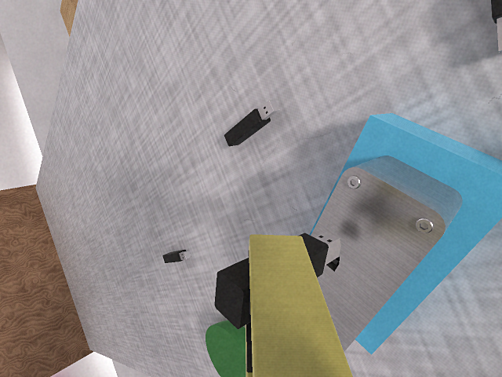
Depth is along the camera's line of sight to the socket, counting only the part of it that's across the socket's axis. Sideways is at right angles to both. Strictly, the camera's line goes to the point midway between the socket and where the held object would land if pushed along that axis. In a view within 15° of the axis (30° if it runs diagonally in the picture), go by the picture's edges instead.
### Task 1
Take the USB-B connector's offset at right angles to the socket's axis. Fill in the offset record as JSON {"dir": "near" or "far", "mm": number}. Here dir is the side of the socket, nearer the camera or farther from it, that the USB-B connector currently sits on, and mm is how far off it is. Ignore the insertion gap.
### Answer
{"dir": "near", "mm": 11}

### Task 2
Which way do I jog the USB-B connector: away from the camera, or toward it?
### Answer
away

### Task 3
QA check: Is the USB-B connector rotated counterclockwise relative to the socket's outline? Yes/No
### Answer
Yes

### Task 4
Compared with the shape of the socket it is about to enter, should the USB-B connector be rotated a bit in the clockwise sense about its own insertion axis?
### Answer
Yes

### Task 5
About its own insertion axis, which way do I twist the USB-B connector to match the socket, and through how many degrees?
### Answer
Clockwise, through 16 degrees.

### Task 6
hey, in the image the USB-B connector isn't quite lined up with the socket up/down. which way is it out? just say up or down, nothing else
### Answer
up

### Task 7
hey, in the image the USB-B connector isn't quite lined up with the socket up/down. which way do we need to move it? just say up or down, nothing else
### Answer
down

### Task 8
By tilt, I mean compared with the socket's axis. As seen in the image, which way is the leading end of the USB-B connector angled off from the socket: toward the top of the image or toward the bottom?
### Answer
bottom

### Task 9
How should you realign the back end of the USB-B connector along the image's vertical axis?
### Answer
Tilt it down
